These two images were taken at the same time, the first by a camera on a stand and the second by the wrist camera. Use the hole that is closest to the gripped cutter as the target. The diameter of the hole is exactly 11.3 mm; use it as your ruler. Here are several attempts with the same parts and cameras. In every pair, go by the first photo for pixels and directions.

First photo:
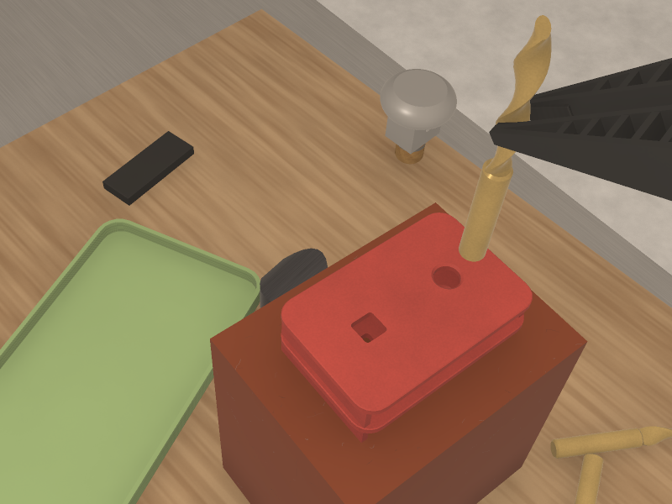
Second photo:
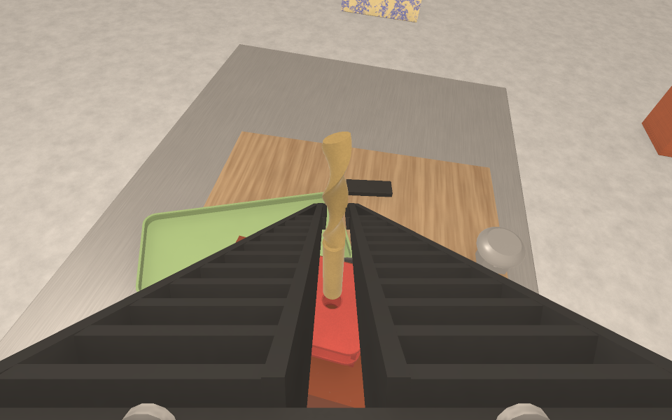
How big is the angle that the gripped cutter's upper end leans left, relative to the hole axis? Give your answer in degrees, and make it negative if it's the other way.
-0.8
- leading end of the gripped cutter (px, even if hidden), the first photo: (471, 251)
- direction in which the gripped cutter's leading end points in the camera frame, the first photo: [-0.06, 0.57, 0.82]

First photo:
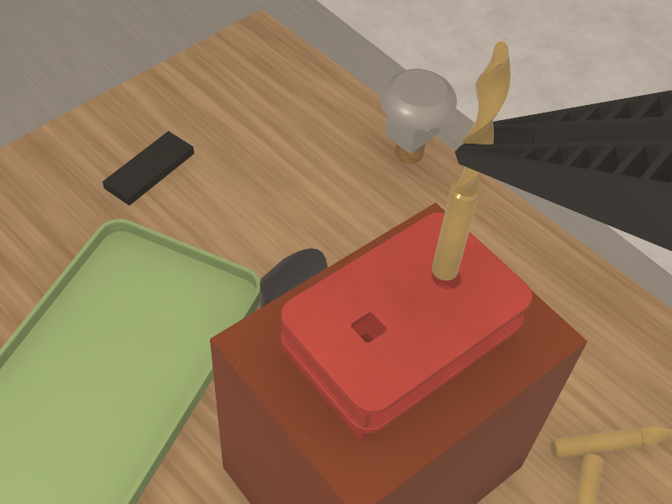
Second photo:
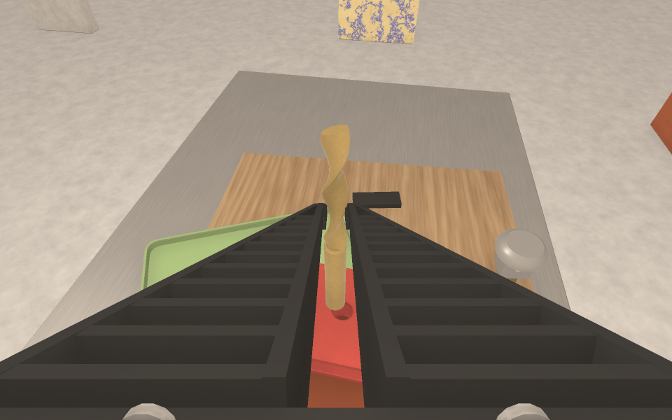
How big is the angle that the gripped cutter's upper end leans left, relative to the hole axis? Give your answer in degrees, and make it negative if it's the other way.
0.0
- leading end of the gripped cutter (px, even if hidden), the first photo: (444, 271)
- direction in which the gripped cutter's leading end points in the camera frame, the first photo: [-0.06, 0.61, 0.79]

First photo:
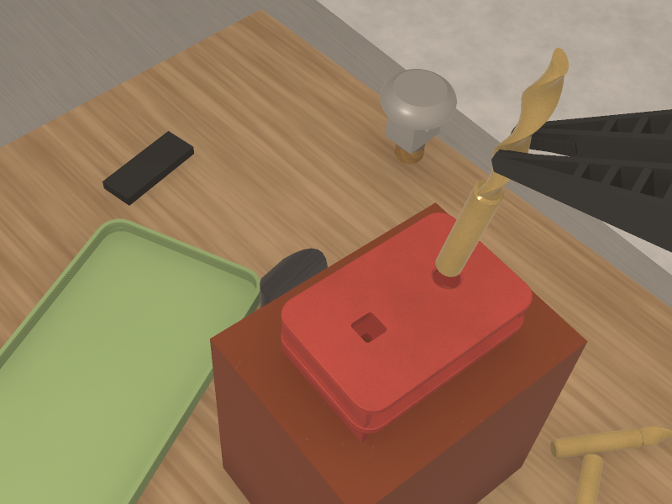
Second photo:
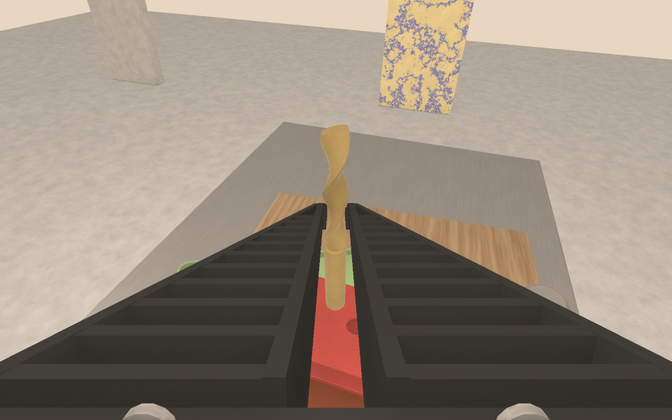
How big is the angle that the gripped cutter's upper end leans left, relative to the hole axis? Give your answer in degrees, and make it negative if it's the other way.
-8.0
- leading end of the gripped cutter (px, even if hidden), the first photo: (448, 266)
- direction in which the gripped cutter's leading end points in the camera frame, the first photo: [-0.17, 0.52, 0.84]

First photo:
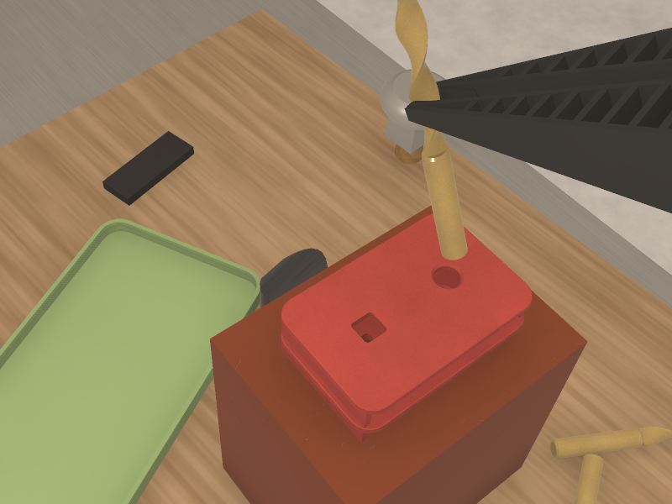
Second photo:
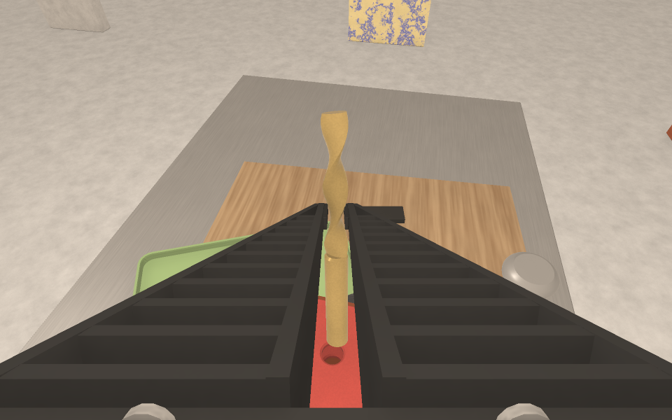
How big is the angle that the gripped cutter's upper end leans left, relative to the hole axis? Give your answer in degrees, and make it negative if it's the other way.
+19.1
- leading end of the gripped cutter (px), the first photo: (454, 253)
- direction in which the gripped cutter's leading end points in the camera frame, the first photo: [0.23, 0.74, 0.63]

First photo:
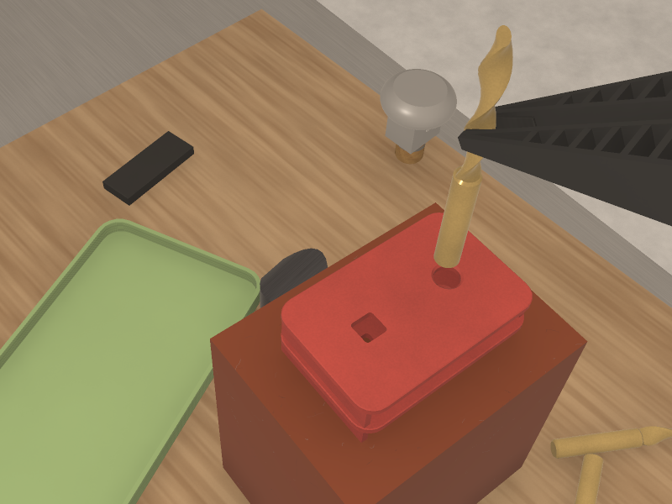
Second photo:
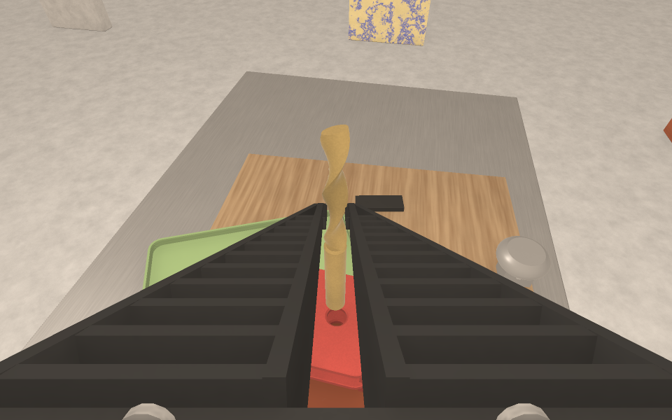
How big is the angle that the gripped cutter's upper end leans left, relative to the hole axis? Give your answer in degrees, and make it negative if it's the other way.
0.0
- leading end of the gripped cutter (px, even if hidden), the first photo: (446, 259)
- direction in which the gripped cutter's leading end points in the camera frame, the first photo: [-0.06, 0.61, 0.79]
